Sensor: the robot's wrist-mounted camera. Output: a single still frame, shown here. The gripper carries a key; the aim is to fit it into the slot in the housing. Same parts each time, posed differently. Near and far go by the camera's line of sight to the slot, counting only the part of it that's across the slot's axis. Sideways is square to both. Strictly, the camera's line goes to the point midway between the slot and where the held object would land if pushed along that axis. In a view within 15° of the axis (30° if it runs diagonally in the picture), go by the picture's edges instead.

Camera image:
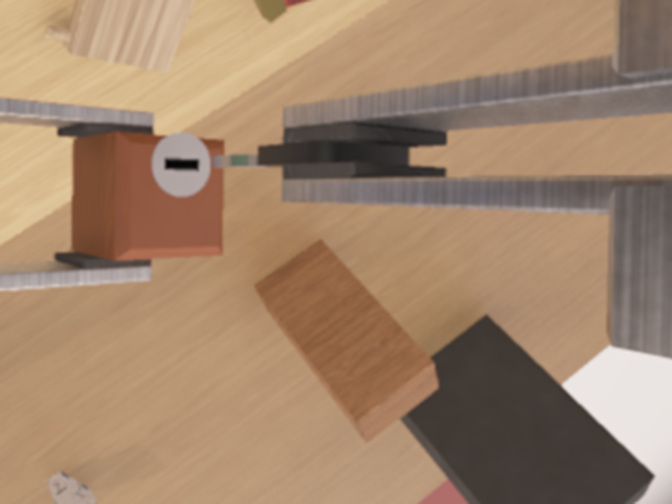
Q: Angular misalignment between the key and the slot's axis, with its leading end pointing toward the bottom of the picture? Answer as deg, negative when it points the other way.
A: 0
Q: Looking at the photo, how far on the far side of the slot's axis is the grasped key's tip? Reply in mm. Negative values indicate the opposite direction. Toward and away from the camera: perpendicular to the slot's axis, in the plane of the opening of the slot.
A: 0.0
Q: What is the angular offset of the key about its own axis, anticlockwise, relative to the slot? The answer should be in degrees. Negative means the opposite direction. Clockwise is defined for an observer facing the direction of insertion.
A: 0
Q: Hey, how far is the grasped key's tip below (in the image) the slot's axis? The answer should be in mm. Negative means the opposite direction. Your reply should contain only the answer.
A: 0.0
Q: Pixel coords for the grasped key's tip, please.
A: x=222, y=162
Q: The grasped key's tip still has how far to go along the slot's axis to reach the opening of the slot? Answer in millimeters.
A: 17.1 mm

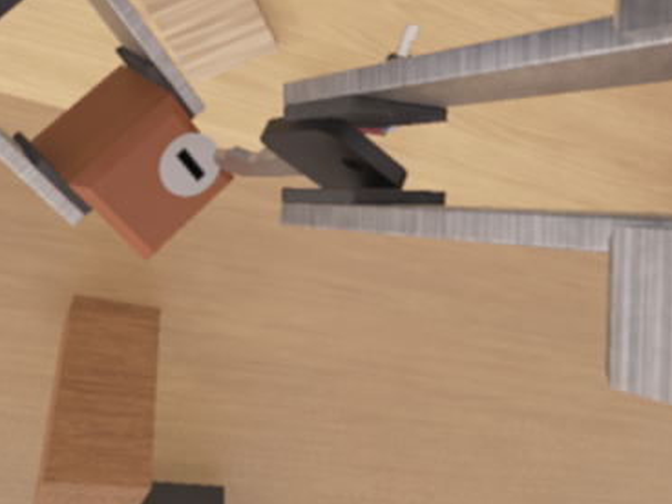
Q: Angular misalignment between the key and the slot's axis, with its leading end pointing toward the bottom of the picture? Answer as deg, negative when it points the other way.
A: 18
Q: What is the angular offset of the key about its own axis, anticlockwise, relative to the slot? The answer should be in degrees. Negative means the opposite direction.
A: 14
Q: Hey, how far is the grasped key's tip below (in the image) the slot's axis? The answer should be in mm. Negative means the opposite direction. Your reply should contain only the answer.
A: -4.1
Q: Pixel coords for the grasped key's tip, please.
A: x=222, y=162
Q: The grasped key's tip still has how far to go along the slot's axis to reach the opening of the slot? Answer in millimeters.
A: 10.2 mm

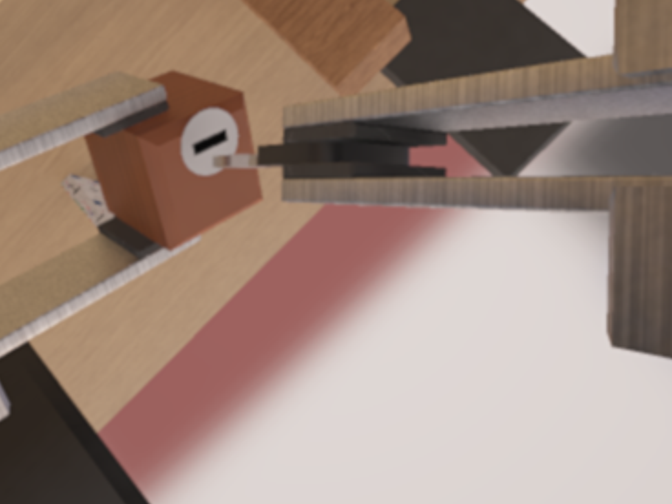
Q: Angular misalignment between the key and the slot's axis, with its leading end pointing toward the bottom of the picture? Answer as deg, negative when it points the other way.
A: 13
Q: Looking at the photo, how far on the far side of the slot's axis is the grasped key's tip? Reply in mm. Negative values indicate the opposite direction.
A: -0.5
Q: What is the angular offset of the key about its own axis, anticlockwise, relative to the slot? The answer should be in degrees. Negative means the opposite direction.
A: -26
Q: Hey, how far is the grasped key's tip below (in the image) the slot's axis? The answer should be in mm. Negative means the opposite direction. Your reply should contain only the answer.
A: 2.8
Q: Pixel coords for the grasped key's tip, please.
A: x=222, y=162
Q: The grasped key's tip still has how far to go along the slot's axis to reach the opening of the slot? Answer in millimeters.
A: 6.6 mm

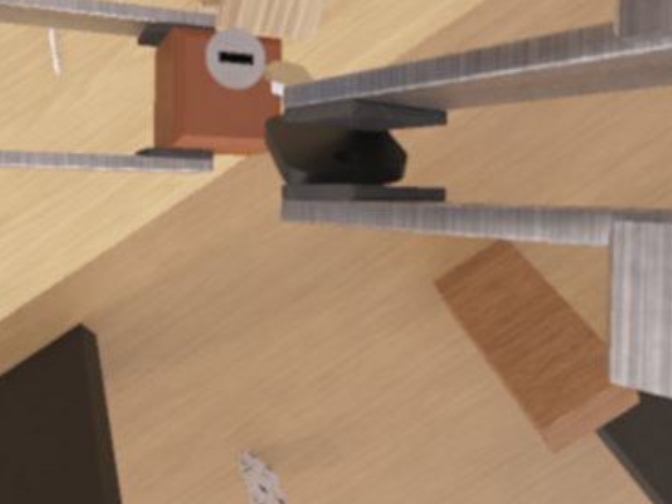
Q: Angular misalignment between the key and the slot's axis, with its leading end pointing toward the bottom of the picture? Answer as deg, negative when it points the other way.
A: -25
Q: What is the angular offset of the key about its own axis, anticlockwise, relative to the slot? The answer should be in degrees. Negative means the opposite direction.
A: 8
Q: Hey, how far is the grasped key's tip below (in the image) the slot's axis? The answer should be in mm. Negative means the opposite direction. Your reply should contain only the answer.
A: 6.0
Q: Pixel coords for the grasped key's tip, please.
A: x=279, y=65
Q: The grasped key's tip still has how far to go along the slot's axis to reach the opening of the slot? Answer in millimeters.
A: 23.5 mm

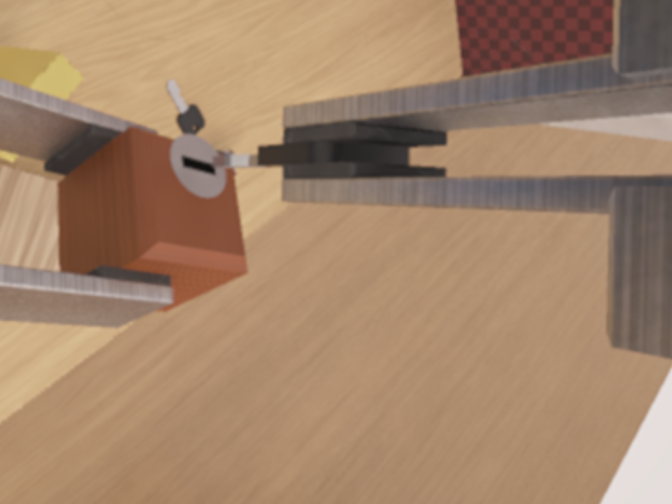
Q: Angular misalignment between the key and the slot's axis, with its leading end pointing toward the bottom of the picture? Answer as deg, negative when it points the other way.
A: -14
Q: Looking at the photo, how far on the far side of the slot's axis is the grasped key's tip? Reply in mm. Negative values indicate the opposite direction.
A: 0.7
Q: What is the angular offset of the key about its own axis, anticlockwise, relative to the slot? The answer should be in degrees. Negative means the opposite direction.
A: 8
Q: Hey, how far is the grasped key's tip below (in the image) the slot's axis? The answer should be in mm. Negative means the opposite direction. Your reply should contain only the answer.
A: 2.0
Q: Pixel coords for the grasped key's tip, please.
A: x=222, y=162
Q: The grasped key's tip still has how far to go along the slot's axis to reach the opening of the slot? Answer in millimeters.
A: 5.0 mm

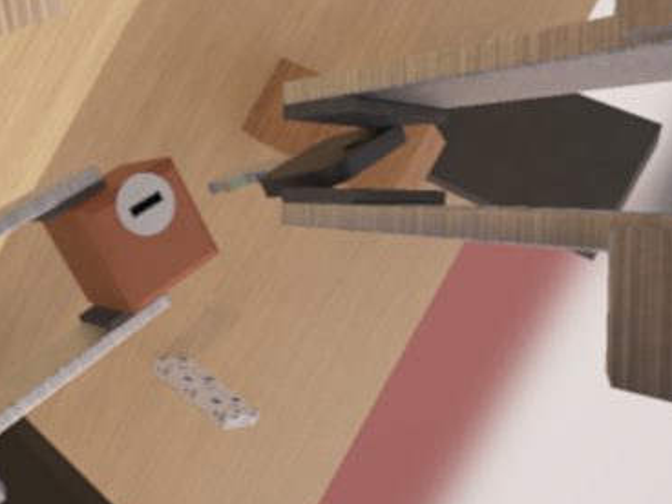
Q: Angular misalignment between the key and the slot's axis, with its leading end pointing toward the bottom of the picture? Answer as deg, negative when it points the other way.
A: 3
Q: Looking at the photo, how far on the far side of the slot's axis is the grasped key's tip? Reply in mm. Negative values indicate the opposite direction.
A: 2.5
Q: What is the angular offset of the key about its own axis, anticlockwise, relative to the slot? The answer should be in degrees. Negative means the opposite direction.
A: -3
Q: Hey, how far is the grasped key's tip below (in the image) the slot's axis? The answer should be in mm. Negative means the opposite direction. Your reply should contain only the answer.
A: -3.3
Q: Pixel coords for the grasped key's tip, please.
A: x=215, y=183
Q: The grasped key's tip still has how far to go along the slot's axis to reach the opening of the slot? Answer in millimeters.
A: 26.2 mm

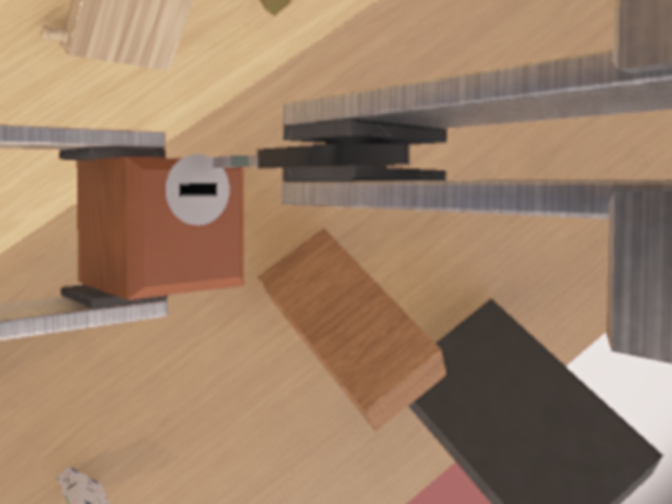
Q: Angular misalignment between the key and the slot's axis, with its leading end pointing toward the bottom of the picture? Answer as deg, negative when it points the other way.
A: 0
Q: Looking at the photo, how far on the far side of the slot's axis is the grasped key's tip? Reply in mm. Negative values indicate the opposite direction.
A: 4.0
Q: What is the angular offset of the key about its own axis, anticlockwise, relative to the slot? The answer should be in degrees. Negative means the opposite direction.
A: 1
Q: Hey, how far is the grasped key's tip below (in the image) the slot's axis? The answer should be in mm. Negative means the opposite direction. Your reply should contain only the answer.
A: -5.2
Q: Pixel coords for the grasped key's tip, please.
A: x=222, y=162
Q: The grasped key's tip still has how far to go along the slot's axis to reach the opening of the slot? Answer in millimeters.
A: 2.7 mm
